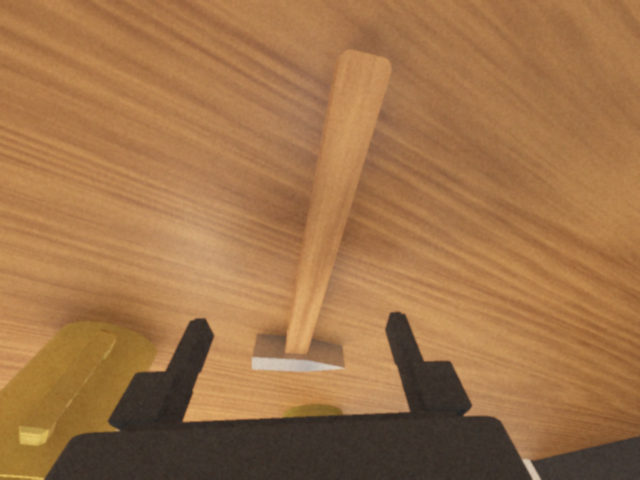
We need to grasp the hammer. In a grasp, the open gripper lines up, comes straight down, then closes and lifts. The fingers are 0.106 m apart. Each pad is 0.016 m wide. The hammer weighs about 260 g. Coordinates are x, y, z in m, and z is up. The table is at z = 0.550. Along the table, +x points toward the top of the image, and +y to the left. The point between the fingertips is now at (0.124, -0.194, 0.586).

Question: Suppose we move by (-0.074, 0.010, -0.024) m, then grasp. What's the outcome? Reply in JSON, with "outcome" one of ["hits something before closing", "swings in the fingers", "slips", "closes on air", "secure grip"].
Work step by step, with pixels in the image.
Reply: Open fingertips: (232, 351) and (353, 347)
Their height above the table: 0.012 m
Way in: clear.
The fingers overlap it by 0.009 m from their tips.
Width at the pads: 0.052 m
Once gripped, the pads press on it about 15° from head-on.
Weight: about 260 g
Center of mass: (294, 343), 0.012 m horizontally from the middle of where it's gripped
The pads can hold that.
Answer: {"outcome": "secure grip"}
